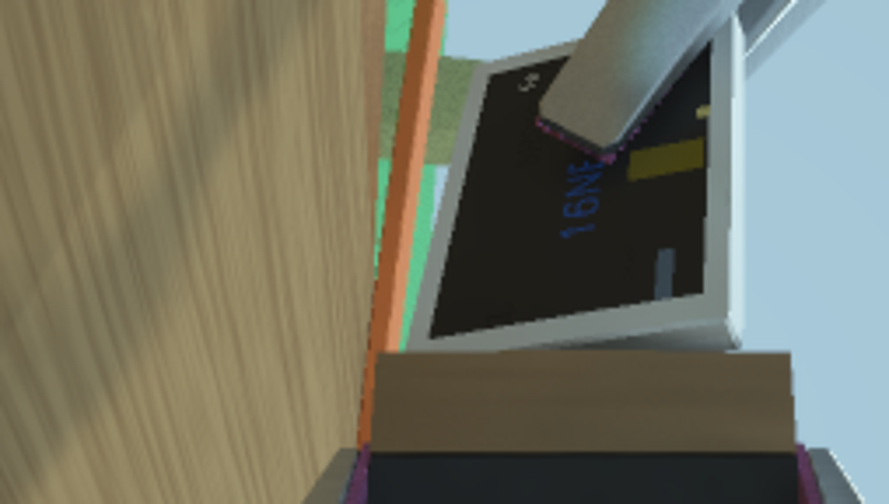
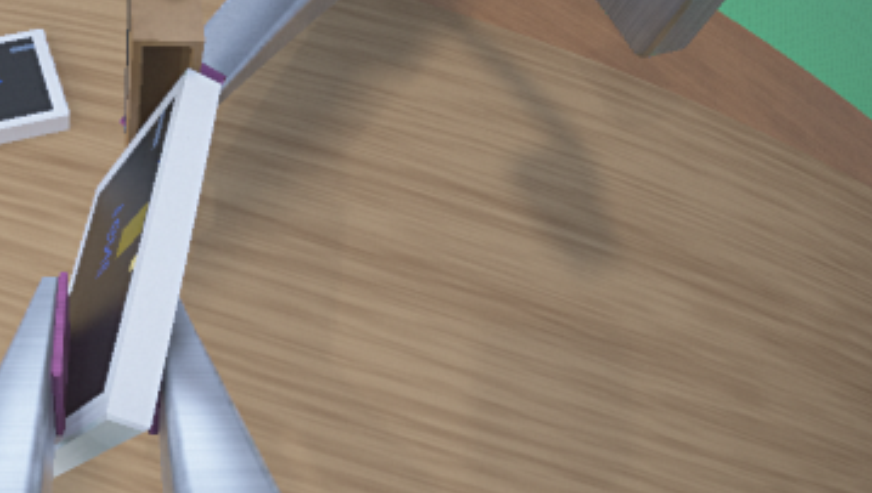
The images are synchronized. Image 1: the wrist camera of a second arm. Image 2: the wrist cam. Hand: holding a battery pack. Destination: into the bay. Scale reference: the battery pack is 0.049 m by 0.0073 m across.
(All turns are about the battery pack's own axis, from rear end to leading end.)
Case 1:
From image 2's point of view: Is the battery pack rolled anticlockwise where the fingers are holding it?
no
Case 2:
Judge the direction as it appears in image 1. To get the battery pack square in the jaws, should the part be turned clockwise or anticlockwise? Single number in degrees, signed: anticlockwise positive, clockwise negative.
-22.0
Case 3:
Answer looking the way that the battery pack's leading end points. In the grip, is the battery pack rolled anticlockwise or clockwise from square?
clockwise
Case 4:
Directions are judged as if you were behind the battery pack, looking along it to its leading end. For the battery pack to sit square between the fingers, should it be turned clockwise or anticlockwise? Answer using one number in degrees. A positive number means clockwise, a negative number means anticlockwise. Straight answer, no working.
-22.0
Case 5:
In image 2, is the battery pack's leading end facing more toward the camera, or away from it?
away
